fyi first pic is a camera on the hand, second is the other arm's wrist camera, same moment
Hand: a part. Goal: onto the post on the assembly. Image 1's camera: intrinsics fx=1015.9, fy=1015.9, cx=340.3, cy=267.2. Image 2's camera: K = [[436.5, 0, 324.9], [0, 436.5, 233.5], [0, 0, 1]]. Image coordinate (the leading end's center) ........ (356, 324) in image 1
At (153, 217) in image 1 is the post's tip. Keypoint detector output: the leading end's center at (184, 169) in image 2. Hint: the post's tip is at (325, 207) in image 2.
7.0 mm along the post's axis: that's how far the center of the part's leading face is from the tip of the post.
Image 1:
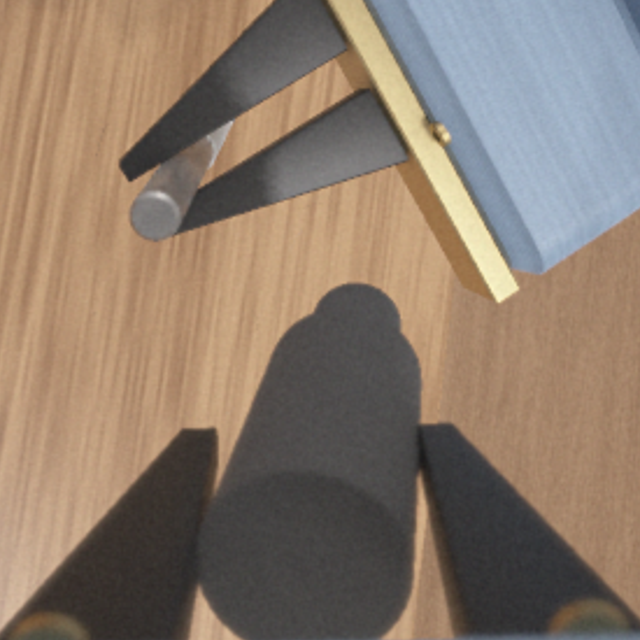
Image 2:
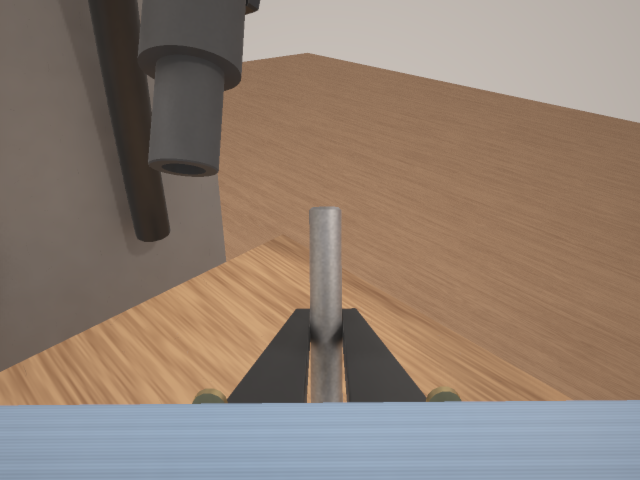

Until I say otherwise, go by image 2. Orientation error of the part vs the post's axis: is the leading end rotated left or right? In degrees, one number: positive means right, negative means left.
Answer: -3
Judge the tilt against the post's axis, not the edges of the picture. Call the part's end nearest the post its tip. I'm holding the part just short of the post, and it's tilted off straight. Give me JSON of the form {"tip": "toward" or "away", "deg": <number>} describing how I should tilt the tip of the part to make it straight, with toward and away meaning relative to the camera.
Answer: {"tip": "away", "deg": 6}
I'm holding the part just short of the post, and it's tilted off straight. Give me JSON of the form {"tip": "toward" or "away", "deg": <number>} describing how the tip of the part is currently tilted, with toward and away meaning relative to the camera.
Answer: {"tip": "toward", "deg": 6}
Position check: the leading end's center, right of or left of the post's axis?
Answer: left
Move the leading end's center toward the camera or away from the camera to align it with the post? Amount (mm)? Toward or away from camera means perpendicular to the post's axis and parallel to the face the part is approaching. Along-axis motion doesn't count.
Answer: away, 15.3 mm
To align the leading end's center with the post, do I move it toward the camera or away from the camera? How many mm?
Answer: away, 15.3 mm
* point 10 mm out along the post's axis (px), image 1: (143, 234)
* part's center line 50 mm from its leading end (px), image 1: (320, 491)
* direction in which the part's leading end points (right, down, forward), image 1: [0.09, -0.30, 0.95]
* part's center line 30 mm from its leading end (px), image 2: (194, 30)
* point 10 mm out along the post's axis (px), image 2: (324, 167)
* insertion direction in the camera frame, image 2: [0.01, 1.00, 0.01]
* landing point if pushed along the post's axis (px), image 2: (184, 203)
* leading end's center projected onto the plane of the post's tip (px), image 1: (354, 309)
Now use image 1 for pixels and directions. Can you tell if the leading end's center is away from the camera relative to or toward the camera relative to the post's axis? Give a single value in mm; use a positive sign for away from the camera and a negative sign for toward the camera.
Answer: 9.1
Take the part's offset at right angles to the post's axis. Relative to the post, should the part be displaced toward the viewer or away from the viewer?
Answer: Toward the viewer
